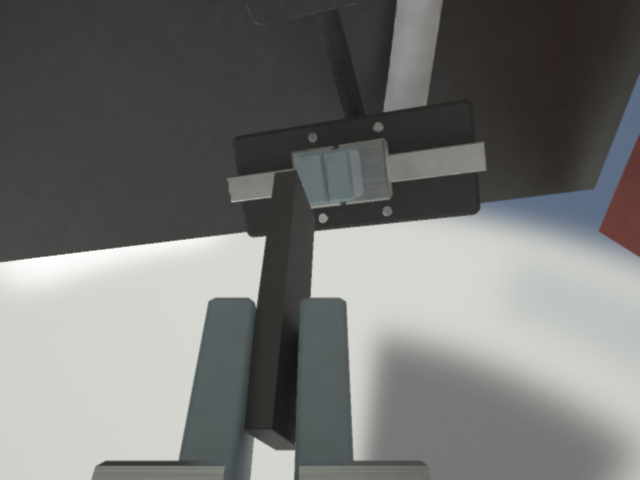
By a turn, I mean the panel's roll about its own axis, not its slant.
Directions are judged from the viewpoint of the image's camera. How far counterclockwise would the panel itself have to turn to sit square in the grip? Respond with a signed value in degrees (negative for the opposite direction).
-12.9

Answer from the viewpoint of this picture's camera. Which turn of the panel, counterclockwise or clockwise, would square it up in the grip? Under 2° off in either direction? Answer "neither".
Clockwise

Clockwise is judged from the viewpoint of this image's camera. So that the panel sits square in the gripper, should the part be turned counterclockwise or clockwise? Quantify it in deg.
Clockwise, 12.9°

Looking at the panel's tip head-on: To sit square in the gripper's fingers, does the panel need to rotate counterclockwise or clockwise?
Counterclockwise
